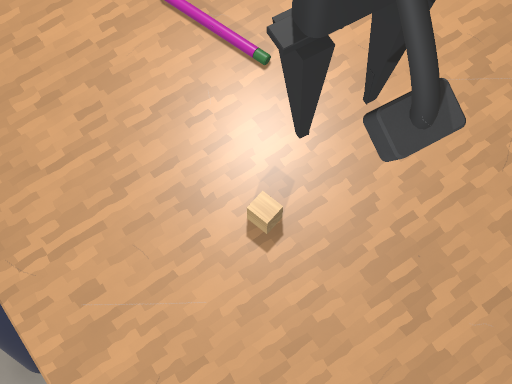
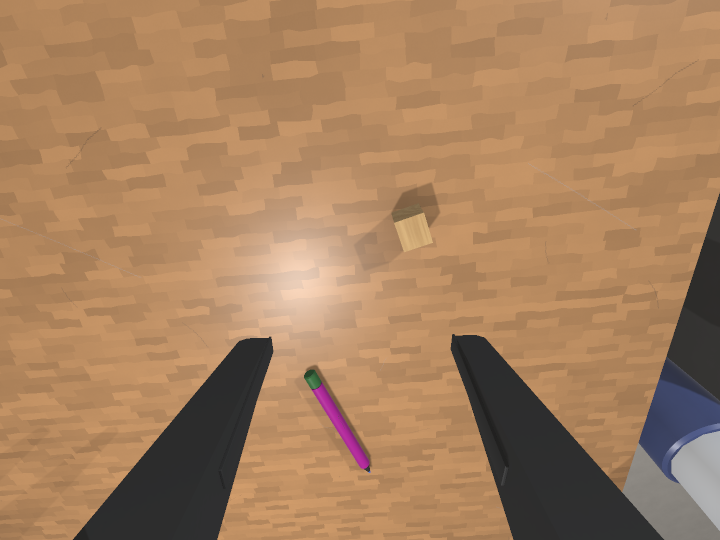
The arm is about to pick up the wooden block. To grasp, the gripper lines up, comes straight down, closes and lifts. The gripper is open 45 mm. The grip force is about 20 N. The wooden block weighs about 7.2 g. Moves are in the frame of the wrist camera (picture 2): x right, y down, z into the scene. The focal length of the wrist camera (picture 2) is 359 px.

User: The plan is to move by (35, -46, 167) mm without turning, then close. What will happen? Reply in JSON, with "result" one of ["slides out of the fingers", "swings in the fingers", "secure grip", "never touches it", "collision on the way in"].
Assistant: {"result": "secure grip"}
